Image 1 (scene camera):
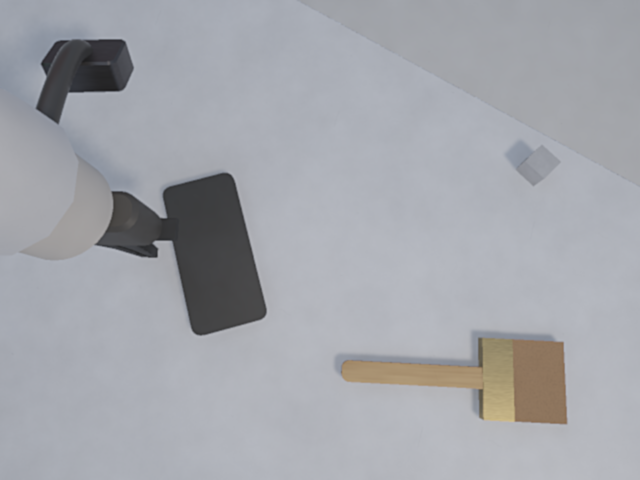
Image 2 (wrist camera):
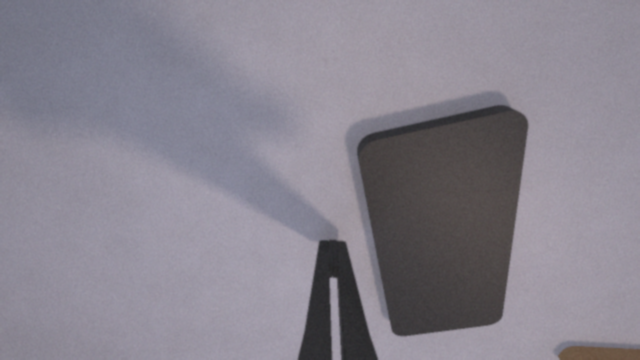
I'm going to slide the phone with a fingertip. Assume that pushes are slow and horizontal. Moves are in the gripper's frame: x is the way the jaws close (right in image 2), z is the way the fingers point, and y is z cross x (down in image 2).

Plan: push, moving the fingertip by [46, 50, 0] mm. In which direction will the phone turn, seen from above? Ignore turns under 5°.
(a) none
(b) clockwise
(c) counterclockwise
c

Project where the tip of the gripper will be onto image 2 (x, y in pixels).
[400, 306]
